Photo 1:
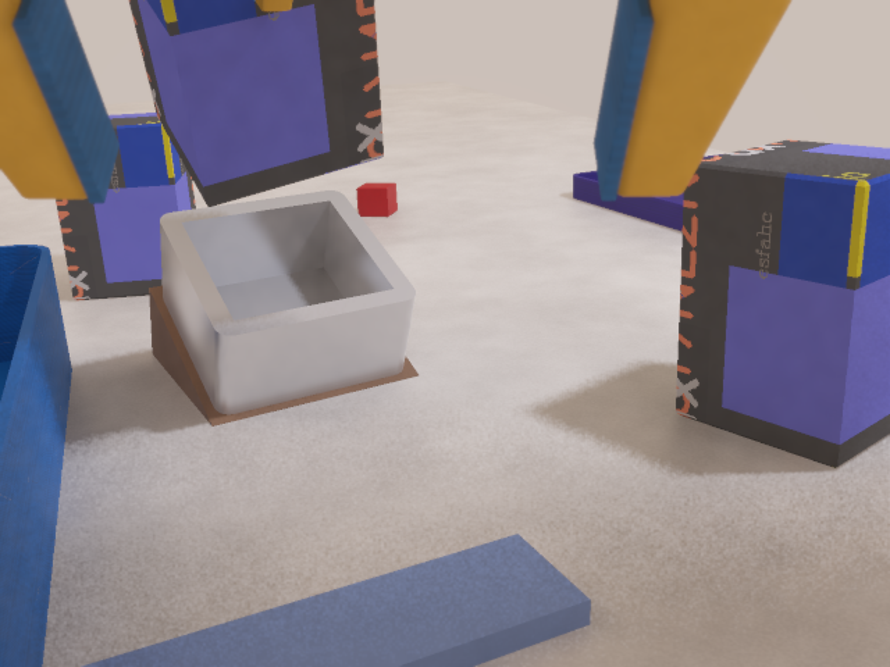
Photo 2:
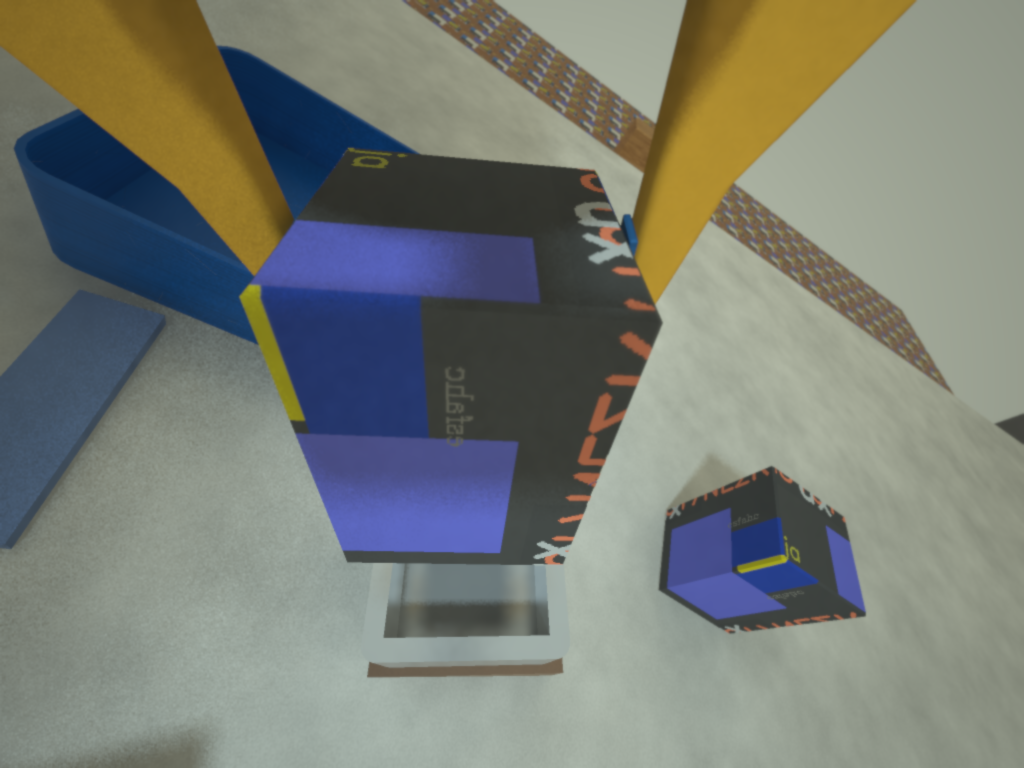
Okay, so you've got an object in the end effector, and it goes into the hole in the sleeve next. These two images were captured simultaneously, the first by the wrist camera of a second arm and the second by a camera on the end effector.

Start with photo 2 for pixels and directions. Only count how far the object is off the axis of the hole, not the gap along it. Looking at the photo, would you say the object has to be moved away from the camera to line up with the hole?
No
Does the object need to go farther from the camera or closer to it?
Closer to the camera, by 8.7 mm.
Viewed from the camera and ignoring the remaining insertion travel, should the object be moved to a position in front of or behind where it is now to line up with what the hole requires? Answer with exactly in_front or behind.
in_front
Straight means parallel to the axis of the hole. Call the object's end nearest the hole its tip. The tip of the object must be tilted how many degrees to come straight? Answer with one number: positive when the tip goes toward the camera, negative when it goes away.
-10°
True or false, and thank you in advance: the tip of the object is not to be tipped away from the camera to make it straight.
False
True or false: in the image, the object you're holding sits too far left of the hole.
True
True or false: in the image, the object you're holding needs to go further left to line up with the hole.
False
